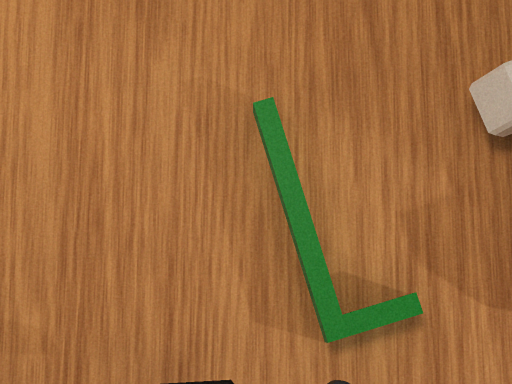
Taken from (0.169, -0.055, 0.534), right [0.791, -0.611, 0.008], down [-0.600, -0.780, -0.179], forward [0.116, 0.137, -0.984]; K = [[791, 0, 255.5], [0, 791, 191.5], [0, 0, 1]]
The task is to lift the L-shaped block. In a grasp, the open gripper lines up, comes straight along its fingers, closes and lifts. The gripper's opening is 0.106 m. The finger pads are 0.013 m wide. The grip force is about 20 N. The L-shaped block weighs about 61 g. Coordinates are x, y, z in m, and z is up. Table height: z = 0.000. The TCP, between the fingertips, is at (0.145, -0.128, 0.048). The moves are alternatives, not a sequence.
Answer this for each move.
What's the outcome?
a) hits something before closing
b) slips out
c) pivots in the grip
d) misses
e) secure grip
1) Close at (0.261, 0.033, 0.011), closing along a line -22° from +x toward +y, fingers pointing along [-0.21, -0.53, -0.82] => e
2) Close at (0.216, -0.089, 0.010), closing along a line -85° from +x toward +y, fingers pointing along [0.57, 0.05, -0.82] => b
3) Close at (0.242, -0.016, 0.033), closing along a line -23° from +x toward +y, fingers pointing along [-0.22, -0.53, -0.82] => d
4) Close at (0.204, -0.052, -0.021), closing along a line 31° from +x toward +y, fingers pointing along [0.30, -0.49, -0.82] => a
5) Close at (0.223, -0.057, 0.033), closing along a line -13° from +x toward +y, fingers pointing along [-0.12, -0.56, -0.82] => d
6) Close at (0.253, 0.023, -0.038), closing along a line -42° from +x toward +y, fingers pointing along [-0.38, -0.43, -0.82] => a
